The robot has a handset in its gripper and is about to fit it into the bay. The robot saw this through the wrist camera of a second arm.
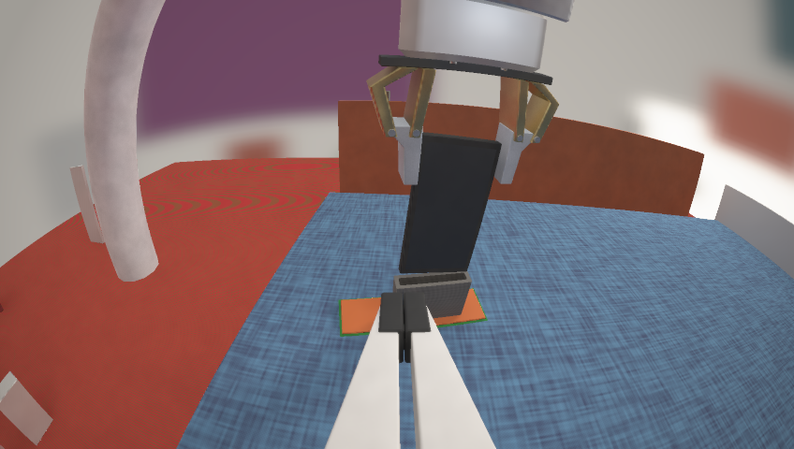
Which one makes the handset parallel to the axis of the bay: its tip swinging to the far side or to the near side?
Far side
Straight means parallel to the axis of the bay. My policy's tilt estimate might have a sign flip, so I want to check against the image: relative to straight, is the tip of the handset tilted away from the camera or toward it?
The tip is tilted toward the camera.
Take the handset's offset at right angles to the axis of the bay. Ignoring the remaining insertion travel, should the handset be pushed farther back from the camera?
Yes.
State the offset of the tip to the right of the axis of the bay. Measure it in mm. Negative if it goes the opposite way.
-1.3
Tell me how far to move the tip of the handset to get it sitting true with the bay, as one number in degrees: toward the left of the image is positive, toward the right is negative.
-2°
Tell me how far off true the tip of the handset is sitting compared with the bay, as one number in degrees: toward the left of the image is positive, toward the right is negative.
2°
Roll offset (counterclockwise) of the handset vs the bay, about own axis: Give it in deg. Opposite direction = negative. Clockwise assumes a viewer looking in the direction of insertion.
0
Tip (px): (433, 270)
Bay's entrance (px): (433, 279)
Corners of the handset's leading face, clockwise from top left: (399, 268), (464, 267), (466, 271), (400, 273)
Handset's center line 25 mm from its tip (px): (439, 246)
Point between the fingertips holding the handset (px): (456, 176)
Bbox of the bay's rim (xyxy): [398, 272, 467, 285]
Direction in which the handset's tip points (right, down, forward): [-0.12, 0.86, 0.50]
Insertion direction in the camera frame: [-0.06, 0.81, 0.58]
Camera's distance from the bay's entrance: 27.9 cm
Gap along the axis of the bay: 12.8 mm
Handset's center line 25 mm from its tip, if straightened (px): (437, 248)
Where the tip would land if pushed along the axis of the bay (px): (431, 280)
